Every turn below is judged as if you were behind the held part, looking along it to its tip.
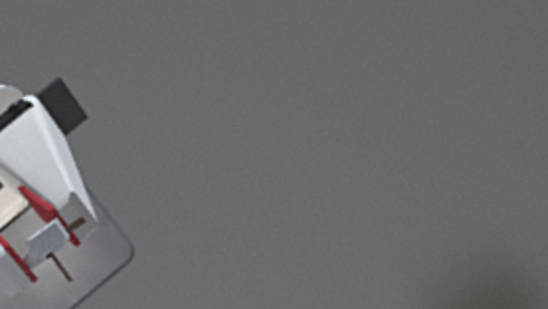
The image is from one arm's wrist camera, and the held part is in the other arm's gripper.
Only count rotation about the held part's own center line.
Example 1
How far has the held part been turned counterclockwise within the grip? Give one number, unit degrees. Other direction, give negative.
+3.6

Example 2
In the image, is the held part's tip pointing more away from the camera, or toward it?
Toward
